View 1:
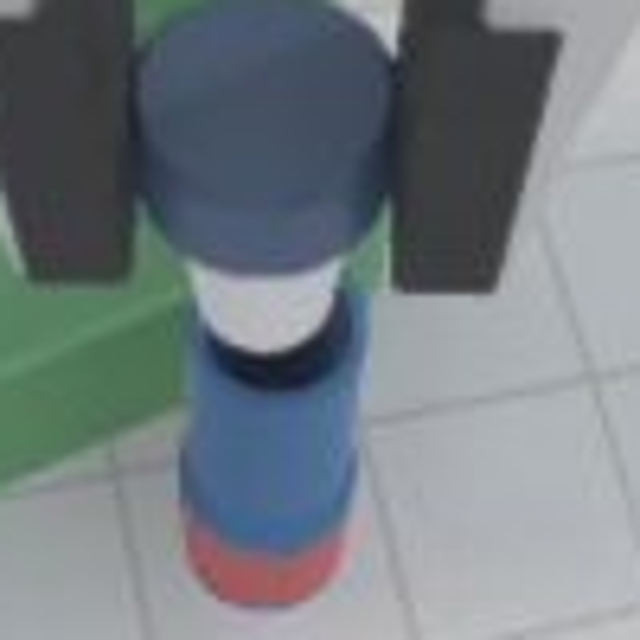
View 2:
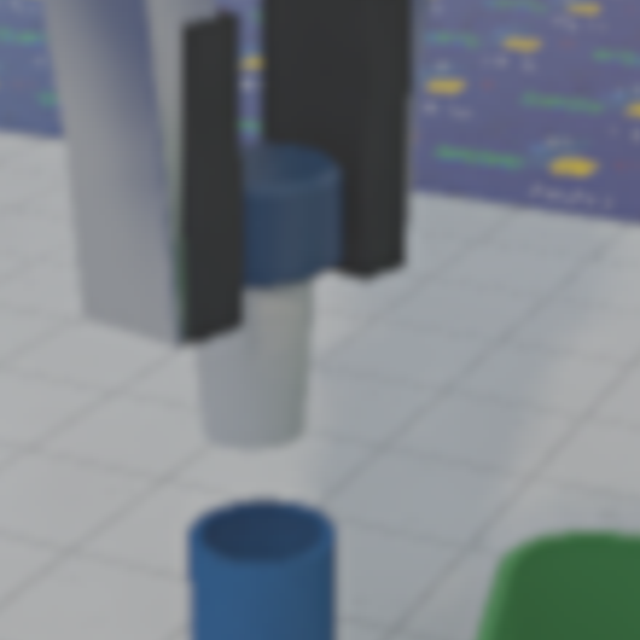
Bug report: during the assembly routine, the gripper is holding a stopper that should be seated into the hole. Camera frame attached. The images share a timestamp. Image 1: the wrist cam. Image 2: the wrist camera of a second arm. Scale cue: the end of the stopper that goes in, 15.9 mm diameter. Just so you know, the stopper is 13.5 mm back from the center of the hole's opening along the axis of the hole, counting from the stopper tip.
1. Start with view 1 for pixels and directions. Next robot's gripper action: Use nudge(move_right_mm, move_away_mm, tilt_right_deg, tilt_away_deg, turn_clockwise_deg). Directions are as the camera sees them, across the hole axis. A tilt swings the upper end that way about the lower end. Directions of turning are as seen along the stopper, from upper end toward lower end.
nudge(1.4, 2.8, 1, 0, 0)
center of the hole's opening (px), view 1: (276, 323)
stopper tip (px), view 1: (264, 289)
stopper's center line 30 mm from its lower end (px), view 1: (263, 127)
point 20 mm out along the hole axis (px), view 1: (282, 233)
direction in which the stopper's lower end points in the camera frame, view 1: [-0.02, 0.35, 0.94]
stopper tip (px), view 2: (253, 429)
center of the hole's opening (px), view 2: (262, 532)
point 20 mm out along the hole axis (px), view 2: (260, 392)
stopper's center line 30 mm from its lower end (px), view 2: (252, 210)
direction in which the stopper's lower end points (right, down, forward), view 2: [-0.02, 0.95, 0.30]
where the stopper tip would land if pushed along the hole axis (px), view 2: (254, 522)
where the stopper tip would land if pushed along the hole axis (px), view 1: (262, 346)
